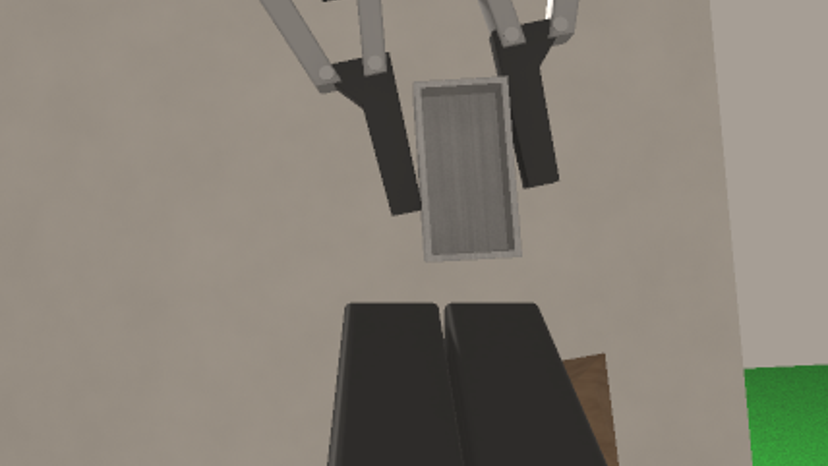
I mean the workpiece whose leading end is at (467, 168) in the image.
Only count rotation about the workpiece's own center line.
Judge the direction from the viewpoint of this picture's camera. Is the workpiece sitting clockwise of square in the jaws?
Yes
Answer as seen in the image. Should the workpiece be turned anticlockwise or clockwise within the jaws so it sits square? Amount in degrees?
8° anticlockwise
